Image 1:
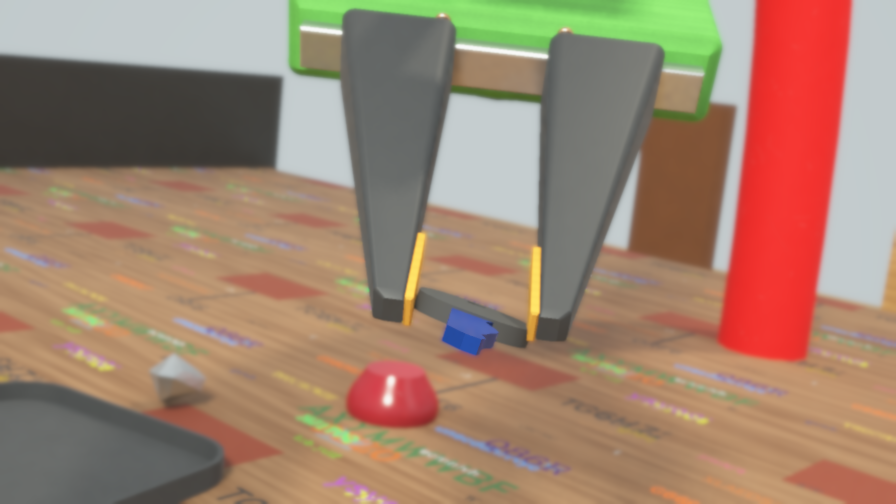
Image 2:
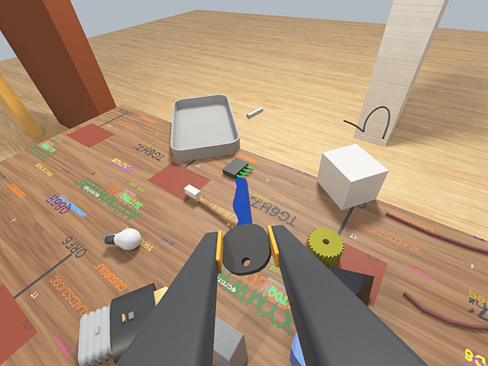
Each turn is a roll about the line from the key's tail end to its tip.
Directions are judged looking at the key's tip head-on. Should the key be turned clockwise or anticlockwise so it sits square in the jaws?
anticlockwise
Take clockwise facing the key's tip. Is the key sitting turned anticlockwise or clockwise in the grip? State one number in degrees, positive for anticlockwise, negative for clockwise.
-13
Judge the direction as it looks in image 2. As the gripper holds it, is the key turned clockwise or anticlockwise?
anticlockwise
